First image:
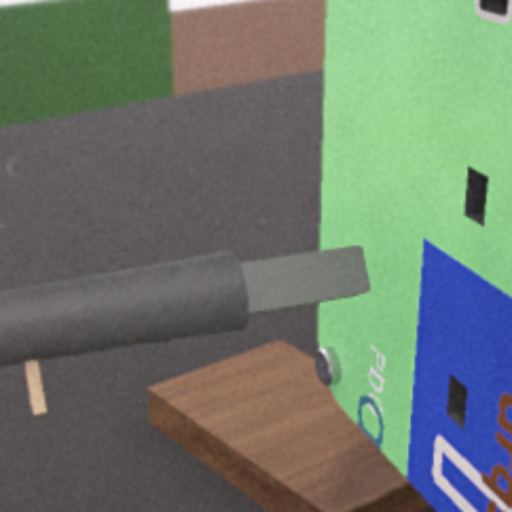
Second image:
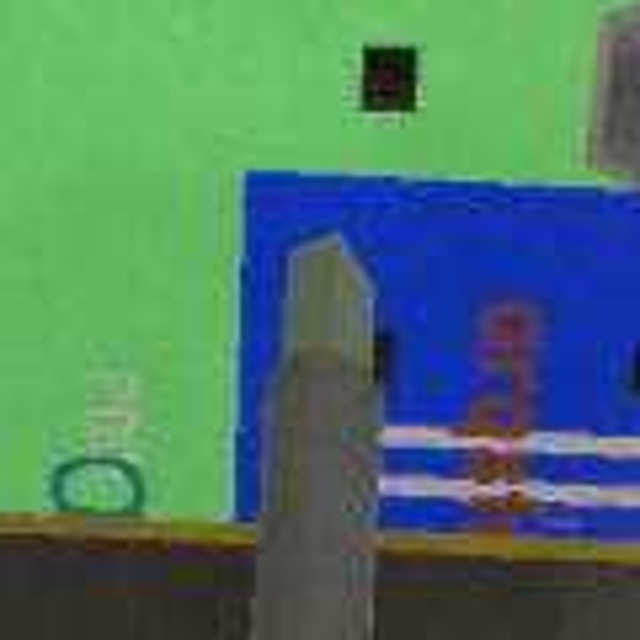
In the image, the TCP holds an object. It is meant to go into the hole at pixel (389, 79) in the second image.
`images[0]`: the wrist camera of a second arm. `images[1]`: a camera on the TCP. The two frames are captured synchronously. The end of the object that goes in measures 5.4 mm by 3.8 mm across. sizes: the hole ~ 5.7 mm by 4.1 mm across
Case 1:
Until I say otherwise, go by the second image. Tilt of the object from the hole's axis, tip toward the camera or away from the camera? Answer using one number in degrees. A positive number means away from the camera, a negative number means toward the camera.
0
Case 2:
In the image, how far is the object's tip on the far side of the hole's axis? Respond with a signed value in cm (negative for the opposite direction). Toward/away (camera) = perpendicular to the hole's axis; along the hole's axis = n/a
0.81
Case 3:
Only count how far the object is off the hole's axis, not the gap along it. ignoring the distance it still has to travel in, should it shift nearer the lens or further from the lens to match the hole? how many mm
nearer the lens, 8.1 mm
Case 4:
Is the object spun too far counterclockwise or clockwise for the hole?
Counterclockwise
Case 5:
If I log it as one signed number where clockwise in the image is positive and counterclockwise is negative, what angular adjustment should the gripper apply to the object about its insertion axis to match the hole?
29°
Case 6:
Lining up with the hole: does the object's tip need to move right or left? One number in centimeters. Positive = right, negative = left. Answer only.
0.35
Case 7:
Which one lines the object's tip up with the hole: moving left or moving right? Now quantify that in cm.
0.35 cm right
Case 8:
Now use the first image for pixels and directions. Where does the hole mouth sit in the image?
(475, 196)
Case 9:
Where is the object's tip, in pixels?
(360, 270)
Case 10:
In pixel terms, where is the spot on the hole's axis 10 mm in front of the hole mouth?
(393, 208)
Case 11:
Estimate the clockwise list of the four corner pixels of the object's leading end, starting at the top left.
(350, 251), (362, 247), (370, 289), (358, 293)
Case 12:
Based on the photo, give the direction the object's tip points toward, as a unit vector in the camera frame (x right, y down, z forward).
[0.95, -0.17, 0.27]
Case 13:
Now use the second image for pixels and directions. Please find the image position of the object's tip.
(332, 264)
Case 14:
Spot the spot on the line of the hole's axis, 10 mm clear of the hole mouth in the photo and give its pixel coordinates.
(387, 155)
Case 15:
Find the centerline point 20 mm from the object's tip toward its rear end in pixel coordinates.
(322, 454)
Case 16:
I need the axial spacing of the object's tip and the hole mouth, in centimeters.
1.18
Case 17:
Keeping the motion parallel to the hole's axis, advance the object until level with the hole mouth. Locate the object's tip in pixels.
(337, 170)
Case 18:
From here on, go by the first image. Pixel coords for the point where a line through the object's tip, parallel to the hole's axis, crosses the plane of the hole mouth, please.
(453, 255)
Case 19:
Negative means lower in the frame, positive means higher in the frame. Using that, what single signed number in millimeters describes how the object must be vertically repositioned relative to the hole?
+6.1 mm
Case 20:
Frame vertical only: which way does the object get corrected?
Toward the top
